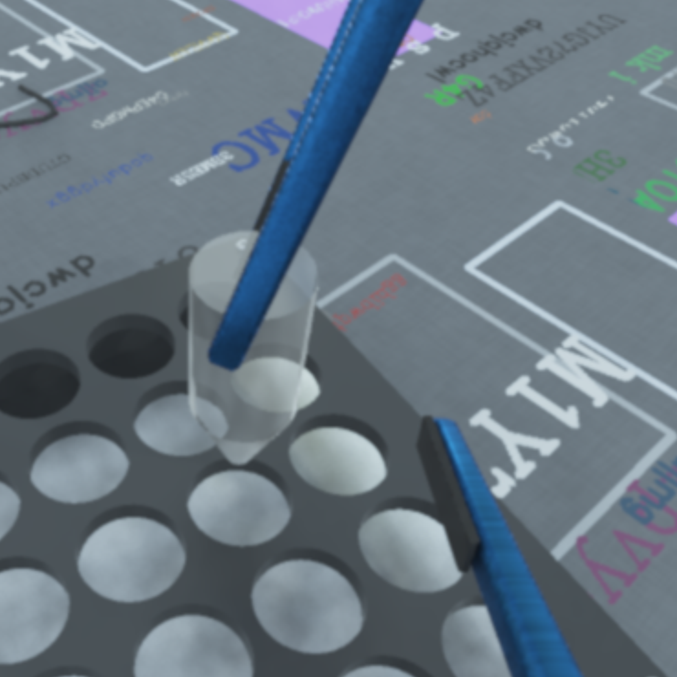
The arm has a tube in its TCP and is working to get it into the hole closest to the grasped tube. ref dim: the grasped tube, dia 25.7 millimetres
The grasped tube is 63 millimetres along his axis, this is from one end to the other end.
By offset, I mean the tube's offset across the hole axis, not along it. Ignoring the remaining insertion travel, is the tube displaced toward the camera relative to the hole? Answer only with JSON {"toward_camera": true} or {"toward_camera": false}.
{"toward_camera": false}
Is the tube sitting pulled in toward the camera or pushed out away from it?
Pushed out away from the camera, 10 mm.
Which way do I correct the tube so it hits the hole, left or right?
right
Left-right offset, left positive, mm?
2 mm
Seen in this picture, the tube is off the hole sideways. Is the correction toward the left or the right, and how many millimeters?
Toward the right, 2 mm
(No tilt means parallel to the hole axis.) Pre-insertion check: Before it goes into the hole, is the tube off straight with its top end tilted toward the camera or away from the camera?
Its top end is tilted 2° toward the camera.
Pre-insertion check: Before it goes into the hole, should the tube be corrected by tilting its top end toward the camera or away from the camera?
Its top end should be tilted 2° away from the camera.
